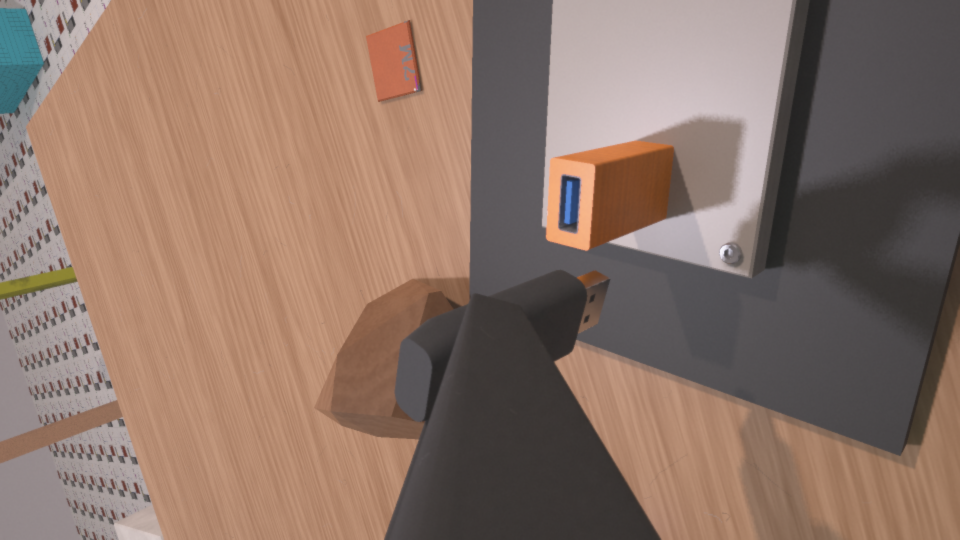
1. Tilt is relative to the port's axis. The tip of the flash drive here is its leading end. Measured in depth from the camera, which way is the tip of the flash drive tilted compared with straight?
Toward the camera
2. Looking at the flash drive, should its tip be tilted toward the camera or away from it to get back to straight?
away
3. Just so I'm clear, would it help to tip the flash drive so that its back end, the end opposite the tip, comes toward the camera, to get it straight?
Yes
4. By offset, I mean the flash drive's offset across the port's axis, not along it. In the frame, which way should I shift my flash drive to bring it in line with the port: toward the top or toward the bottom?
top
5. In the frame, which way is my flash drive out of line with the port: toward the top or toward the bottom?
bottom
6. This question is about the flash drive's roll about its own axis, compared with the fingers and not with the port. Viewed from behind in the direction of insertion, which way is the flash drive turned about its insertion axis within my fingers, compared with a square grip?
Anticlockwise
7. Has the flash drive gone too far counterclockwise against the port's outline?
No
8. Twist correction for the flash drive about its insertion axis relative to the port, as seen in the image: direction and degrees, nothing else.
counterclockwise 12°
